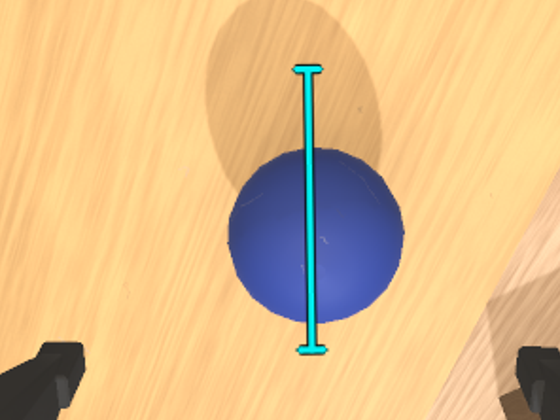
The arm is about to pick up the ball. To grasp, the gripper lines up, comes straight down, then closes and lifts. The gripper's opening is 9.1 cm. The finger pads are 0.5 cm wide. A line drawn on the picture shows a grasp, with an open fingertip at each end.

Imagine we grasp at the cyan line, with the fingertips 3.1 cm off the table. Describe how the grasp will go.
It's held firmly, and lifts cleanly.
